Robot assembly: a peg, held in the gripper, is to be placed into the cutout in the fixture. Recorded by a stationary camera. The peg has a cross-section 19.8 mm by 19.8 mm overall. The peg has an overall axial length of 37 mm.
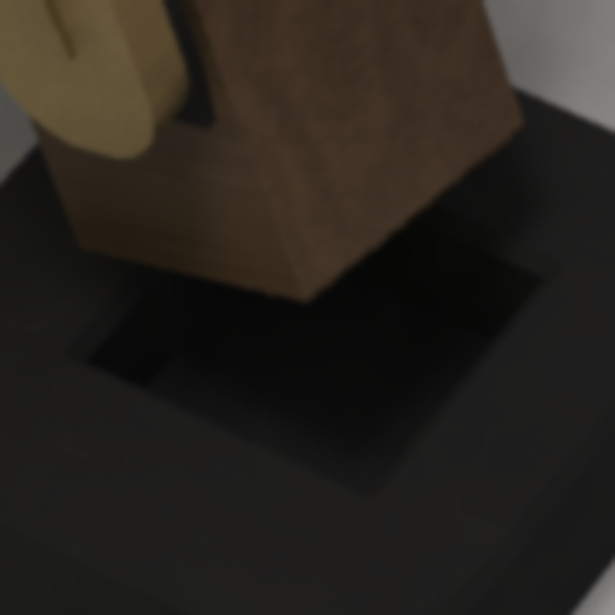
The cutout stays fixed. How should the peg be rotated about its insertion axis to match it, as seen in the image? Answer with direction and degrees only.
counterclockwise 8 degrees

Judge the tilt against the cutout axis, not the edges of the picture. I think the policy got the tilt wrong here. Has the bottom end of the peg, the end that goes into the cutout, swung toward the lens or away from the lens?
toward

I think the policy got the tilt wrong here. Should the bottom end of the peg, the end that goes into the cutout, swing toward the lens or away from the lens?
away

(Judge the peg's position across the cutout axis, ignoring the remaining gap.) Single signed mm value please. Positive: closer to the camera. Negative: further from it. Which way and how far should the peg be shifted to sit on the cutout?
3.9

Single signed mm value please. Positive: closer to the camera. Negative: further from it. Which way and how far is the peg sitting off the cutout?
-3.9

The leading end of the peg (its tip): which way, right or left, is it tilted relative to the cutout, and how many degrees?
Right, 15°
